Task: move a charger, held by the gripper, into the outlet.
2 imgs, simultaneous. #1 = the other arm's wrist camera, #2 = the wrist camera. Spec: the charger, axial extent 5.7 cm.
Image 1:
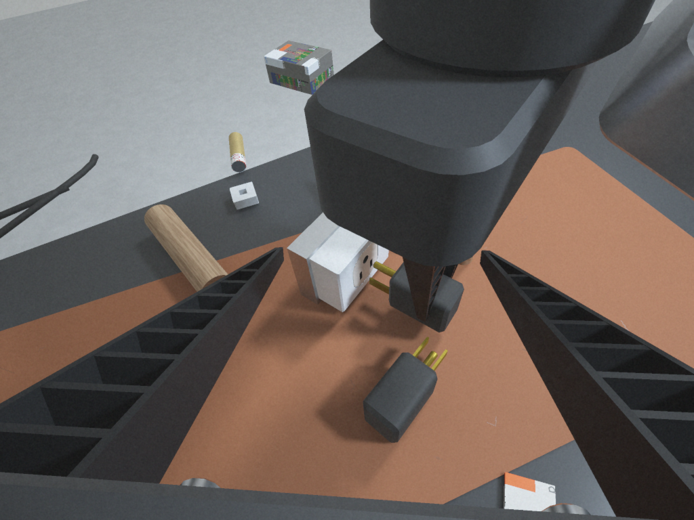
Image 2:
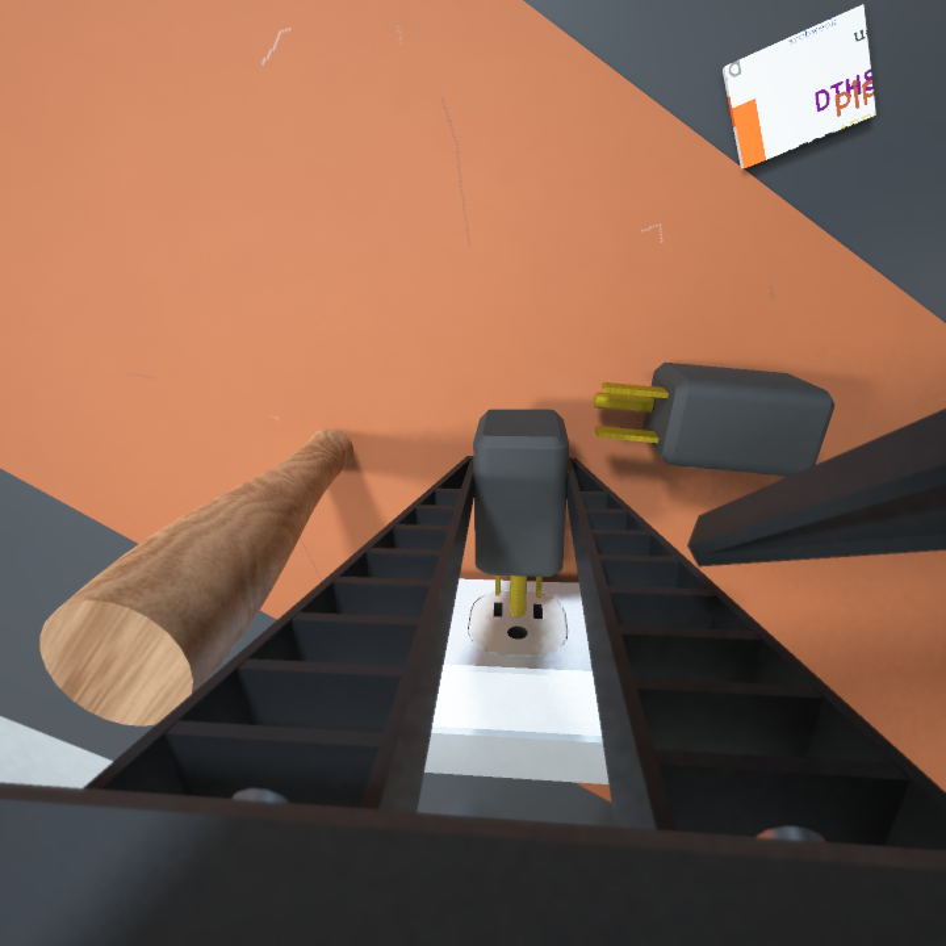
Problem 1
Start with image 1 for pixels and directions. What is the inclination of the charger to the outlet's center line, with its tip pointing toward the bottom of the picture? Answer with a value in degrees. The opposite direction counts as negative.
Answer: 0
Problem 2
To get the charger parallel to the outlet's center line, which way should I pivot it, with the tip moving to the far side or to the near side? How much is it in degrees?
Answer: 0 degrees
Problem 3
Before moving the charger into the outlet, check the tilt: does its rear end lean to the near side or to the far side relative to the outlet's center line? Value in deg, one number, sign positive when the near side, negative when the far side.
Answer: 0
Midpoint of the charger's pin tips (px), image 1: x=374, y=269
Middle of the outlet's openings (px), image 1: x=365, y=264
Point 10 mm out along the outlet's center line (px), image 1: x=378, y=271
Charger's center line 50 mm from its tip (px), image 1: x=443, y=305
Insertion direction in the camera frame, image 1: [-0.81, -0.43, 0.40]
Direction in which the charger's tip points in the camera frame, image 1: [-0.81, -0.43, 0.40]
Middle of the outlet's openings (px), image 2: x=517, y=620
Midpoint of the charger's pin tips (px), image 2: x=518, y=601
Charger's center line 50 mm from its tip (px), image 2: x=520, y=446
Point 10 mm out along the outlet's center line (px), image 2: x=518, y=593
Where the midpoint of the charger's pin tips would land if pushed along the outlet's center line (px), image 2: x=517, y=620
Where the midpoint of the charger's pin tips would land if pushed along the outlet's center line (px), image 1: x=365, y=264
